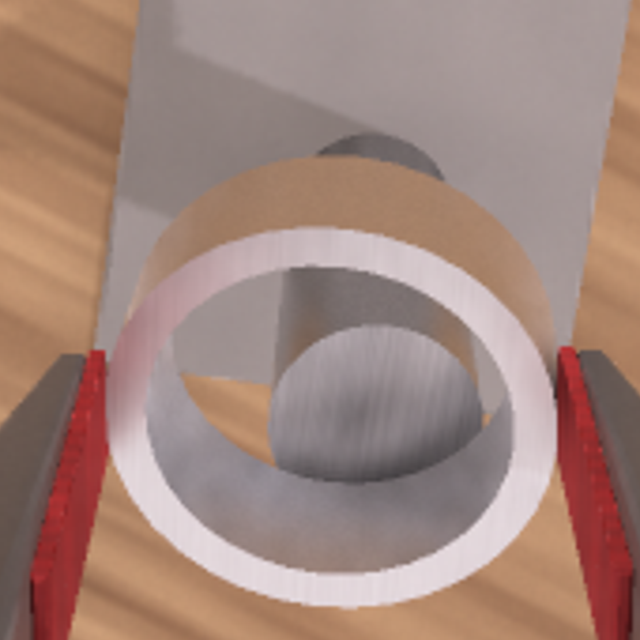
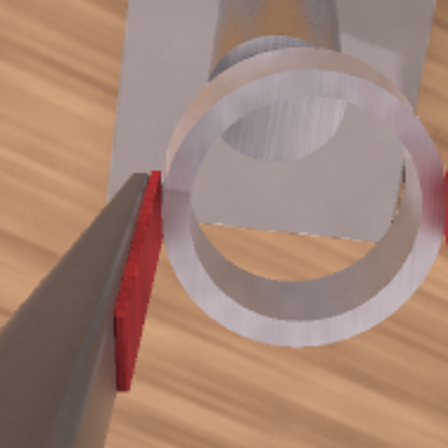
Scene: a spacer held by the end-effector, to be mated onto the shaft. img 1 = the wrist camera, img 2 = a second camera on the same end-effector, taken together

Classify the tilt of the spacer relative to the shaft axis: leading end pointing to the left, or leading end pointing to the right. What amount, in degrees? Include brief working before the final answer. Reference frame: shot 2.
Leading end at (298, 177)
10 mm back along its center line: (305, 204)
If it were straight, that would be at (298, 218)
The difference has a component of 6.5 px to the right
At about 7.7 px/mm, that's 6.5 / 7.7 = 0.8 mm
Its back end leans asin(0.8 / 10) = 5° that way, so its leading end points to the left
Answer: 5° left
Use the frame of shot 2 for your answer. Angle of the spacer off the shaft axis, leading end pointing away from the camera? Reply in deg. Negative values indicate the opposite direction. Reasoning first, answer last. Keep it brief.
If it were straight, the spacer would be seen about 31° from end-on
It's seen about 21° from end-on
Its back end leans 31 - 21 = 10° nearer to the camera, so its leading end points further from the camera
Answer: 10
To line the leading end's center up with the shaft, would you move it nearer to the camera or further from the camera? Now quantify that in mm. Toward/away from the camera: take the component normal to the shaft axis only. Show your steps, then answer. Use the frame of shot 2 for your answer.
Shot 2: leading end at (298, 177), shaft at (276, 99)
Shot 1: leading end at (342, 341), shaft at (376, 427)
Let g be the gap along the axis, d the offset away from shot 2's camera, and s the offset to the right in shot 2
s ≈ 3.1 mm
In shot 2 it looks 10.5 mm out along the axis: 0.47 g + 0.88 d - 0.02 s = 10.5
In shot 1 it looks -7.2 mm out along the axis: 0.44 g - 0.9 d - 0.03 s = -7.2
Solving: g = 4.0 mm, d = 9.9 mm
Answer: 9.9 mm nearer
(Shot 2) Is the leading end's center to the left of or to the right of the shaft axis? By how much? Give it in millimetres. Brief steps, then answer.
Leading end at (298, 177), shaft at (276, 99)
Gap along the axis ≈ 3.9 mm
Pushed straight on, it lands at (298, 162)
Its miss has a component of 22.1 px to the right
Scale that way ≈ 7.14 px/mm
Offset = 22.1 / 7.14 = 3.1 mm
Answer: 3.1 mm right
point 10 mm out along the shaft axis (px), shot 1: (377, 482)
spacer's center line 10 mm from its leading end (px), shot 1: (330, 413)
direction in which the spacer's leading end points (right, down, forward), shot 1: [0.07, -0.36, 0.93]
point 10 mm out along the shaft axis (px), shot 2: (275, 135)
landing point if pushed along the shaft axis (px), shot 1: (342, 323)
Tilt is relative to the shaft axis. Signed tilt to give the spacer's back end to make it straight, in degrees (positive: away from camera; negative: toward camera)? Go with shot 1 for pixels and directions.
-11°
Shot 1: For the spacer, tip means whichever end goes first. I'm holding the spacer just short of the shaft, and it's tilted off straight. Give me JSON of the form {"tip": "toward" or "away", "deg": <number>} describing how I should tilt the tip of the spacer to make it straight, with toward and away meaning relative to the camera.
{"tip": "away", "deg": 11}
